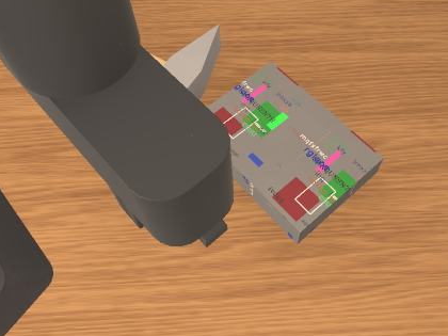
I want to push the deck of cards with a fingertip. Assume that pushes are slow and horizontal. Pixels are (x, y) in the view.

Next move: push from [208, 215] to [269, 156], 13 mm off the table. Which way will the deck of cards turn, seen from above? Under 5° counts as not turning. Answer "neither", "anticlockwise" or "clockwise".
neither
